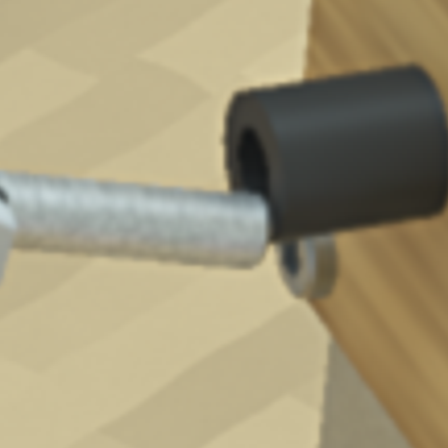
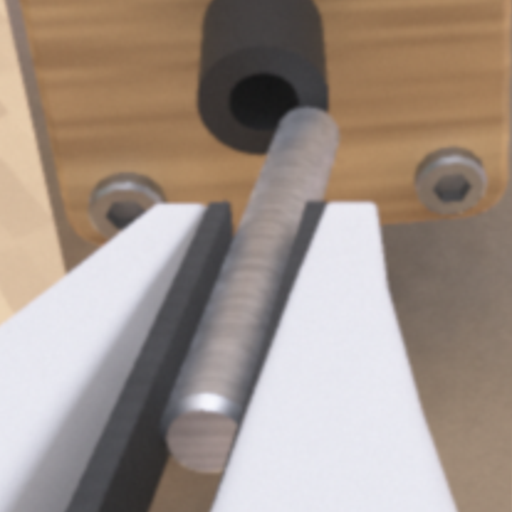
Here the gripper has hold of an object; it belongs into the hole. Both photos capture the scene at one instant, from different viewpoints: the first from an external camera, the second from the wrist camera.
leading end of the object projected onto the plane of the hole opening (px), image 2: x=309, y=129
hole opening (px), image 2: x=263, y=102
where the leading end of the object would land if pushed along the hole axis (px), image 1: x=269, y=232
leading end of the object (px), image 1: x=260, y=233
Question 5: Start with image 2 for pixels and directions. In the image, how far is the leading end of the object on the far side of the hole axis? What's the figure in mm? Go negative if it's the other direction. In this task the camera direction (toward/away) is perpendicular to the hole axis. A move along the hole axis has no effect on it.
2.5
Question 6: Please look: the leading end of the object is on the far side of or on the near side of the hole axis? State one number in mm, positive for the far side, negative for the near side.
2.5
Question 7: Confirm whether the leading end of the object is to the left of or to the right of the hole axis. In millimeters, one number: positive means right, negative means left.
3.3
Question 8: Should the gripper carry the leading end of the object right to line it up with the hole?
no
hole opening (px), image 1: x=253, y=167
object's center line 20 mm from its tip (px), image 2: x=265, y=261
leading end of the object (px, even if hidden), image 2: x=309, y=133
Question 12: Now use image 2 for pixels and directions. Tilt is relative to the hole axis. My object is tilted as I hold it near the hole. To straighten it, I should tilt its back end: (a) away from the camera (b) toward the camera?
a
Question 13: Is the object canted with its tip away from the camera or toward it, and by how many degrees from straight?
Tip away from the camera, 10°
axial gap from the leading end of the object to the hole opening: 0.6 mm
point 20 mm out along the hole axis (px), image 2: x=265, y=274
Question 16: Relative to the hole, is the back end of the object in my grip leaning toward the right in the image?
No
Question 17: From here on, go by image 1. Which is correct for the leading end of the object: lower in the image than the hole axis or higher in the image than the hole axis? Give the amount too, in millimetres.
4.0 mm lower
